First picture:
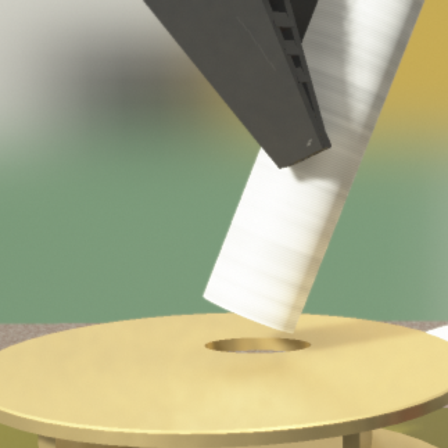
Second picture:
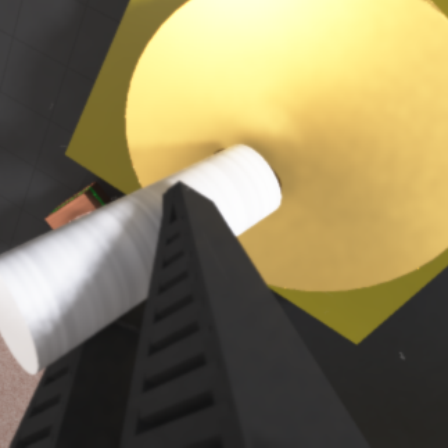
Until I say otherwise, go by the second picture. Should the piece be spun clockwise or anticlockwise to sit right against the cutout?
anticlockwise

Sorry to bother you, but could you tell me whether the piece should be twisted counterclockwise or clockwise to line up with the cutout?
Counterclockwise

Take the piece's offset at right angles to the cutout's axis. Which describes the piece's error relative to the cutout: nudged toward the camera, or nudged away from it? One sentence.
It's nudged toward the camera.

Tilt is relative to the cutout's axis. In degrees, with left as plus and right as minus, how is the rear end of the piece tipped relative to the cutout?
+23°

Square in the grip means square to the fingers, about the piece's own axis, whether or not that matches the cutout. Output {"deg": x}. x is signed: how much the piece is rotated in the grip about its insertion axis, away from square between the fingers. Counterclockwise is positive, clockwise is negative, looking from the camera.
{"deg": -2}

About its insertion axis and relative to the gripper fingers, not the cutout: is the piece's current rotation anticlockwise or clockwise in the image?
clockwise

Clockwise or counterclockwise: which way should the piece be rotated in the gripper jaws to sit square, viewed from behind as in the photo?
Counterclockwise

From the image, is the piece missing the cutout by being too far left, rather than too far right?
No
